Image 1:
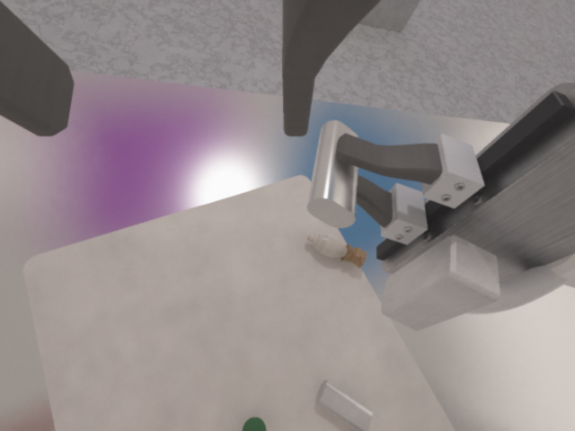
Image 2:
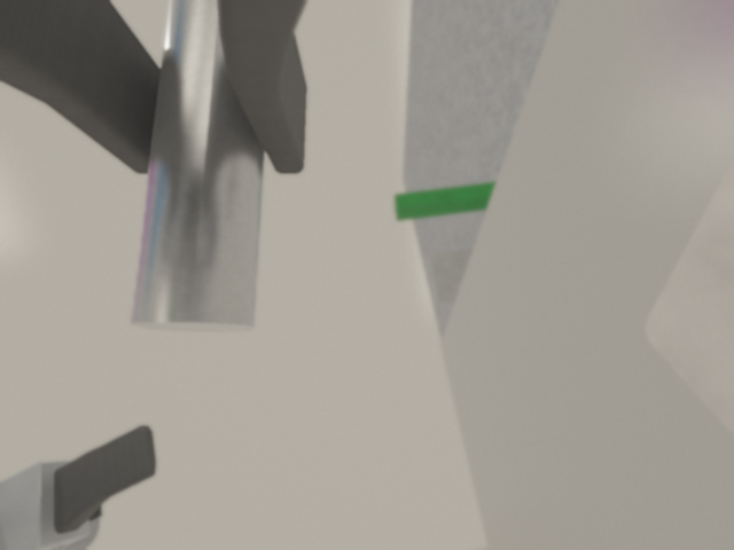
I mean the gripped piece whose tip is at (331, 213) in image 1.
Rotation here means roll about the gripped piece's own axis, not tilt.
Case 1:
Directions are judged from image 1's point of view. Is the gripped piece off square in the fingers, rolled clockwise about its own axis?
Yes
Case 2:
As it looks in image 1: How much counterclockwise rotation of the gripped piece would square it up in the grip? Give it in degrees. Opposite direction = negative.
19
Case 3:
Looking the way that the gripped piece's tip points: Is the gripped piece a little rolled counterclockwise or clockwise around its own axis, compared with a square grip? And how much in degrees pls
Counterclockwise, 19°
